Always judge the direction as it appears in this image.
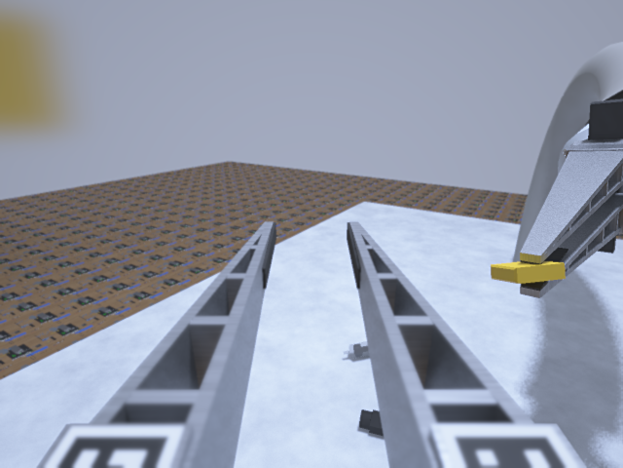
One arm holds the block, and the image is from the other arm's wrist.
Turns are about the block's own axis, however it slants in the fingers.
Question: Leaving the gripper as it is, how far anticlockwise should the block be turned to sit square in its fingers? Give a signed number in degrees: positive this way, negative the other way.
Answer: -19
